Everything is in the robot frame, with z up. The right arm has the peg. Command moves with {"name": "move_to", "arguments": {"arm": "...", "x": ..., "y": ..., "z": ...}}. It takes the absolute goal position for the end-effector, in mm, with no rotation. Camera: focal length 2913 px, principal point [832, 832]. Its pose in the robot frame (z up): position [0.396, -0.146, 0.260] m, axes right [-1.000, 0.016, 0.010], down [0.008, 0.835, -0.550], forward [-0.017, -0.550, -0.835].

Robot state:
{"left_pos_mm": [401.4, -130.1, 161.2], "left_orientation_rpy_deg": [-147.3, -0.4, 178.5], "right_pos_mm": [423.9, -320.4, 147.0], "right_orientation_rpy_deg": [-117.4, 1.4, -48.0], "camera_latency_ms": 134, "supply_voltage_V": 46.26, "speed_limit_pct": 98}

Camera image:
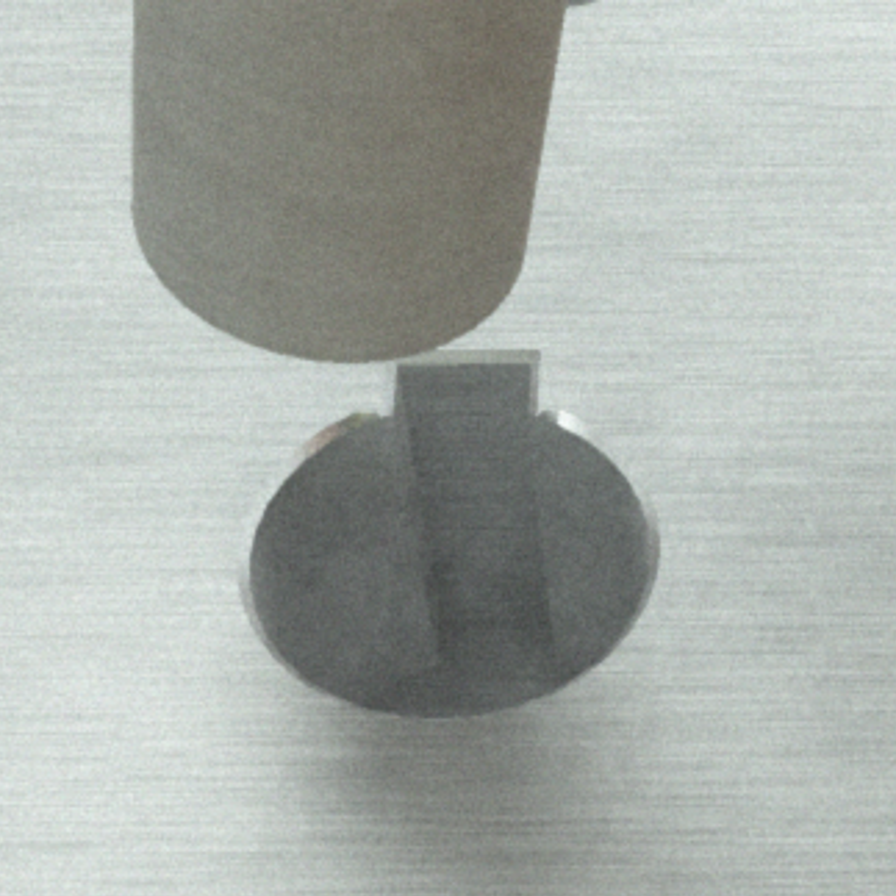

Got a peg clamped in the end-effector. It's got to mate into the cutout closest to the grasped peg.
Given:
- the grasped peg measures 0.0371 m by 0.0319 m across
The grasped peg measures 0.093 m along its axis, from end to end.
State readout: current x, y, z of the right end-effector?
[423.9, -320.4, 147.0]
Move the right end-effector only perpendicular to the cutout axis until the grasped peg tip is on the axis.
{"name": "move_to", "arguments": {"arm": "right", "x": 417.5, "y": -314.0, "z": 147.0}}
